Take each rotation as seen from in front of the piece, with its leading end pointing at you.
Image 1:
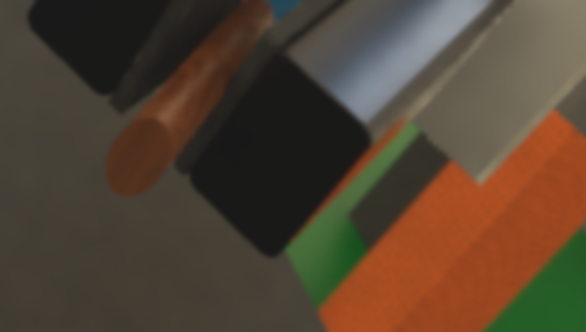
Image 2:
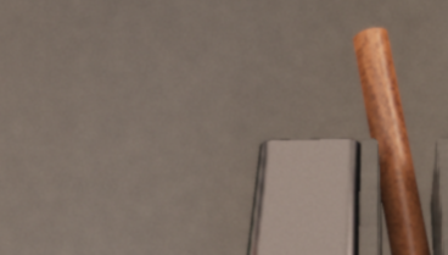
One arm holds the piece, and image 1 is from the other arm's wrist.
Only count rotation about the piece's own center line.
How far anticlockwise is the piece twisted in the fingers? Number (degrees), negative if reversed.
7

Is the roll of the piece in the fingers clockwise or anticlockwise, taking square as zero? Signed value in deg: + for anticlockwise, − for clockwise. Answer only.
7
